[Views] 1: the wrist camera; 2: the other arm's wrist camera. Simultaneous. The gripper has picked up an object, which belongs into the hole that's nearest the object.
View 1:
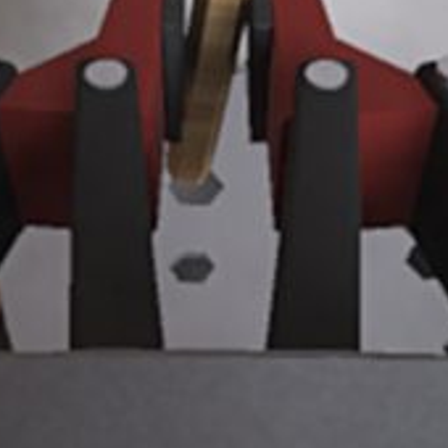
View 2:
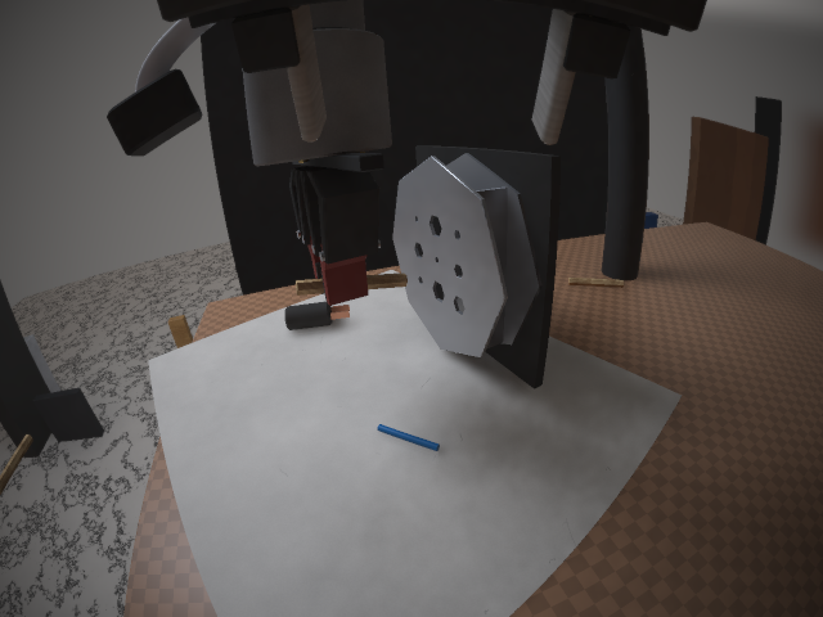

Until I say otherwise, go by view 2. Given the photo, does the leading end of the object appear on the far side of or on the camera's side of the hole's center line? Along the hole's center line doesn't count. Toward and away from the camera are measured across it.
Camera's side
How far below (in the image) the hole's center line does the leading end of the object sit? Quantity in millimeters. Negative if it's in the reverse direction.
-3.3
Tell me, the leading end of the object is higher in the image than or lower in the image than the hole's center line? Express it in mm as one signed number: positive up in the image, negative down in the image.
3.3
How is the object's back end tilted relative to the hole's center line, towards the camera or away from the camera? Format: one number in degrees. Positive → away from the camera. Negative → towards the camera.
4
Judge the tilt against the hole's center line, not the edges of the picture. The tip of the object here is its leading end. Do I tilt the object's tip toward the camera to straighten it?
No.
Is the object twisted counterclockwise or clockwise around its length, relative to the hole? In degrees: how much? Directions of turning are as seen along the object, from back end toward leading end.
Counterclockwise, 1°
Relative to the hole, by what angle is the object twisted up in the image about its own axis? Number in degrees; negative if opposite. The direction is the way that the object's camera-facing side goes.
1
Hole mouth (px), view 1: (191, 266)
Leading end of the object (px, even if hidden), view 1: (187, 170)
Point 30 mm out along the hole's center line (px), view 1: (189, 179)
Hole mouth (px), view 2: (458, 271)
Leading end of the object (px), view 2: (405, 279)
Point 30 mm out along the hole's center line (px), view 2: (416, 282)
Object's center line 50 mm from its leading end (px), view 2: (320, 286)
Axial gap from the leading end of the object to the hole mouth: 36.9 mm
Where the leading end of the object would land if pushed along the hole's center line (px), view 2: (458, 265)
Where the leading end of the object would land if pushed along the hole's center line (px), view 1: (190, 280)
